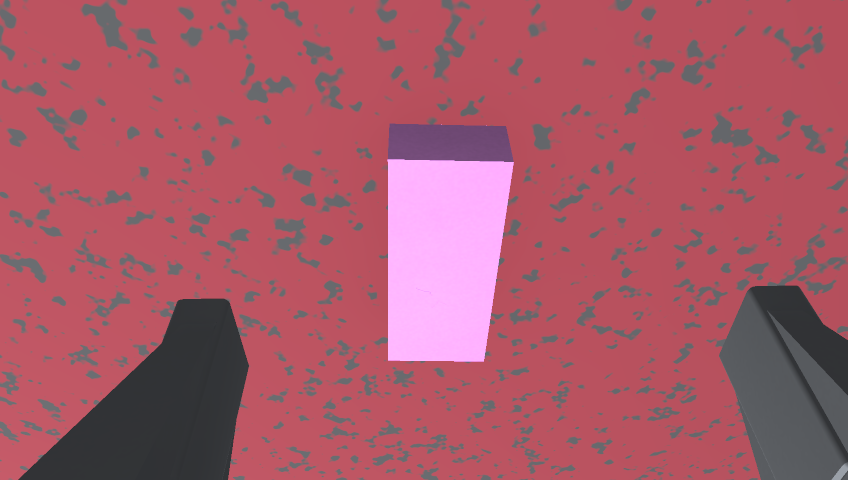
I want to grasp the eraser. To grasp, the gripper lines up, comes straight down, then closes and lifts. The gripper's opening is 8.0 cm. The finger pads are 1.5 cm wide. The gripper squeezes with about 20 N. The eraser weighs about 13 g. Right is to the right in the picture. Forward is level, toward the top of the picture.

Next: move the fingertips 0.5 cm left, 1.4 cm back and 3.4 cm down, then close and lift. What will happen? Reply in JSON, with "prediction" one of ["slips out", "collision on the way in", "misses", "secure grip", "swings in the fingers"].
{"prediction": "secure grip"}
